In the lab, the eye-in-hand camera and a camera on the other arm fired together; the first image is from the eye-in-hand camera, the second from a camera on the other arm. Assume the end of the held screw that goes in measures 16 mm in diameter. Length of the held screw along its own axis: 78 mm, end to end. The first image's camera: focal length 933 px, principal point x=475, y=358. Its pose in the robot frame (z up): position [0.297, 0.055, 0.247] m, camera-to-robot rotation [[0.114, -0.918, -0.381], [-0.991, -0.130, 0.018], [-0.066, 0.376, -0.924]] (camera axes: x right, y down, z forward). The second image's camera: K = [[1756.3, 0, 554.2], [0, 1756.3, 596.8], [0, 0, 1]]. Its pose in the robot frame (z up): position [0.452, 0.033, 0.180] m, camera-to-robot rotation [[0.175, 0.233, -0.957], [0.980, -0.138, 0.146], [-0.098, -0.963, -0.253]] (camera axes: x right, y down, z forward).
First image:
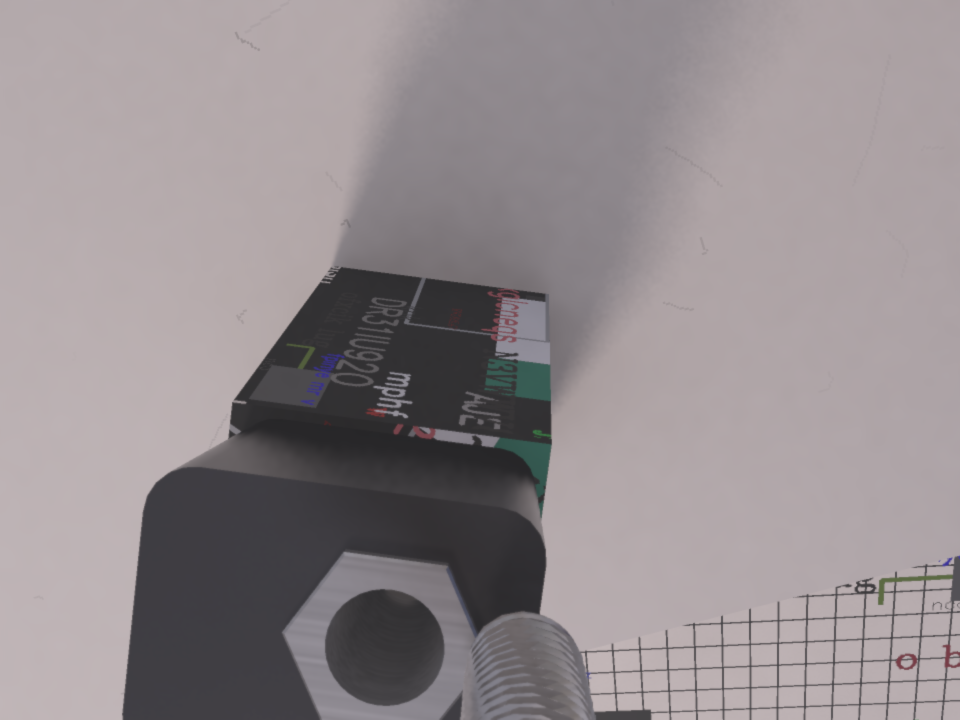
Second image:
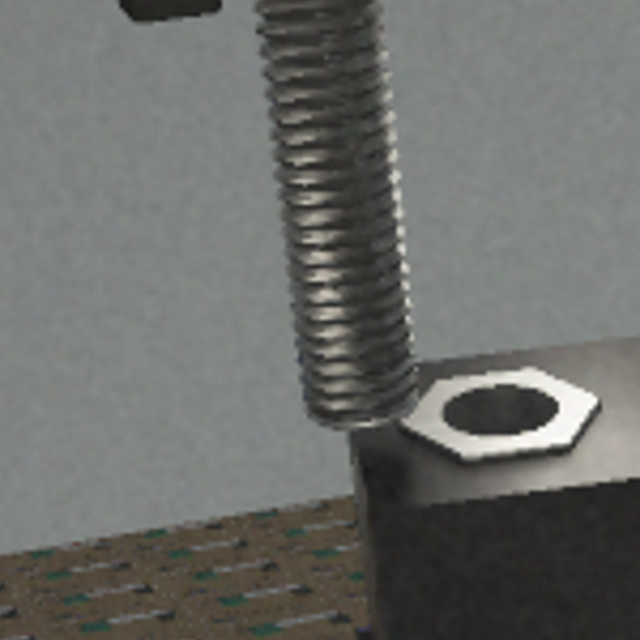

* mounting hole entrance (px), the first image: x=384, y=647
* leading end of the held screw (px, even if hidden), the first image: x=524, y=666
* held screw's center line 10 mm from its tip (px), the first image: x=526, y=700
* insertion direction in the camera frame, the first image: [0.03, -0.08, 1.00]
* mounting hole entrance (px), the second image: x=500, y=410
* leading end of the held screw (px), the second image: x=361, y=407
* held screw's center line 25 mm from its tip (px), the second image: x=342, y=231
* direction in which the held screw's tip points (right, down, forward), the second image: [0.04, 0.85, 0.53]
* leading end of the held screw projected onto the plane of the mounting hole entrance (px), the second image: x=364, y=432
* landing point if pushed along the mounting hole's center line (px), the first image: x=523, y=655
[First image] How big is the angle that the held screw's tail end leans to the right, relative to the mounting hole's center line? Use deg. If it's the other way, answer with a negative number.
0.0
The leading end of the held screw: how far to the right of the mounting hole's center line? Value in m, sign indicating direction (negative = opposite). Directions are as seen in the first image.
0.0192
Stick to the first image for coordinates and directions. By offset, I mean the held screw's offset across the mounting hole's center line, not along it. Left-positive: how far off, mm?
-19.2 mm
